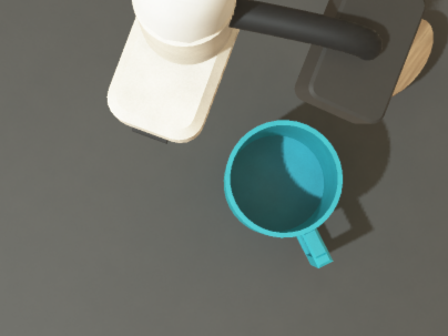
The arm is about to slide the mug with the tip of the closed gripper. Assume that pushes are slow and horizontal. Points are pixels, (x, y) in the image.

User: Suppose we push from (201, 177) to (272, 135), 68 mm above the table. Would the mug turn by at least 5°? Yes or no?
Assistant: Yes
